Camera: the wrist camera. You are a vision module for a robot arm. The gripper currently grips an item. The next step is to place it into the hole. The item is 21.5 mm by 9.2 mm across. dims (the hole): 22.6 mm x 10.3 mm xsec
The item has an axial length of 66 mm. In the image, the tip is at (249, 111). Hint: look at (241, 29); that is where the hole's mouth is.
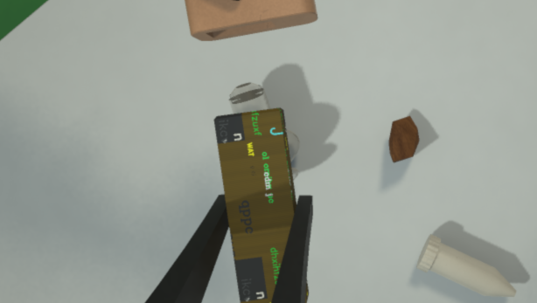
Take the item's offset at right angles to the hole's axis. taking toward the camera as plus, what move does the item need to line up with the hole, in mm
-7.6 mm
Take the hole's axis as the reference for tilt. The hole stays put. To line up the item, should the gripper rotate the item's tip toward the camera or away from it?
Rotate the tip 3° away from the camera.
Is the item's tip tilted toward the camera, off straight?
Yes.
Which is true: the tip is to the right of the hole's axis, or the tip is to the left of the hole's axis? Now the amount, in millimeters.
2.3 mm left
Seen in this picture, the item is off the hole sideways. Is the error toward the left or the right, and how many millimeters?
Toward the left, 2.3 mm
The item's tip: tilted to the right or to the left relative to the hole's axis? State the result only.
Right
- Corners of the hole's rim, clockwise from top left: (205, 33), (271, 21), (276, 26), (213, 38)
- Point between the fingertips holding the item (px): (267, 201)
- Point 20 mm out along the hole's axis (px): (251, 86)
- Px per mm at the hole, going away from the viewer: 0.6
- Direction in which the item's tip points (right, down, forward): [-0.13, -0.99, -0.04]
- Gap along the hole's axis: 28.9 mm
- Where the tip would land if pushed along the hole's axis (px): (234, 26)
